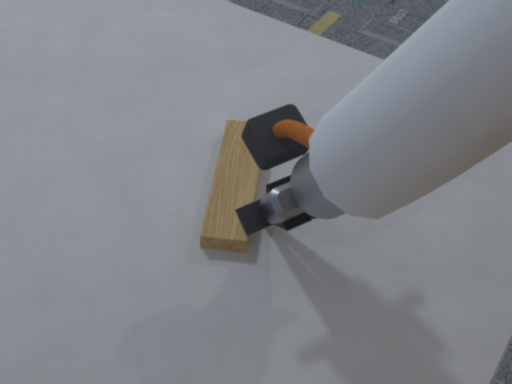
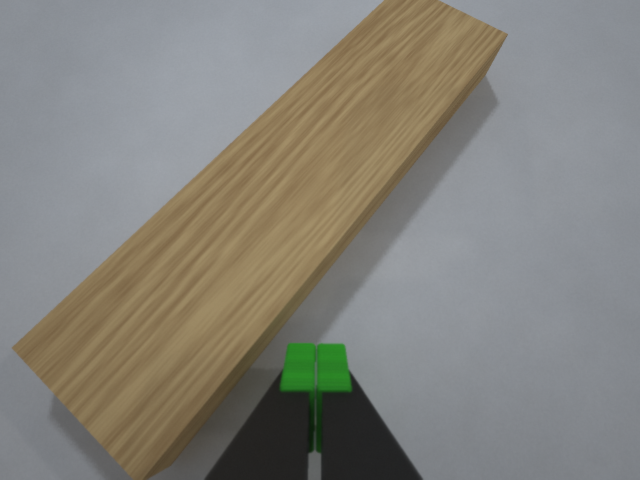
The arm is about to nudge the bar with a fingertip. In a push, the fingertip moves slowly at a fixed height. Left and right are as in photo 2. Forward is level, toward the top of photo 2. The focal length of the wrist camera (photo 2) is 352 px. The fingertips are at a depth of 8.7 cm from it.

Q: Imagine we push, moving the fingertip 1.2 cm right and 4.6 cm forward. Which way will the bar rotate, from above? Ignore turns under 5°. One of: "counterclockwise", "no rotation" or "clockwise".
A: no rotation

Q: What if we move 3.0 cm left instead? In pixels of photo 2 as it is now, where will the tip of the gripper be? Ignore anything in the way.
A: (193, 370)

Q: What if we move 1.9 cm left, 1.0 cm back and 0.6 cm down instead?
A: (240, 414)

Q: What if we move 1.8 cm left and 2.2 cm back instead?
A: (234, 476)

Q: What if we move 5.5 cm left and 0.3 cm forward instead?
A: (95, 357)

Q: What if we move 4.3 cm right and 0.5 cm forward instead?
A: (486, 350)

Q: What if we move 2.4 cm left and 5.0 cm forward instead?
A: (235, 192)
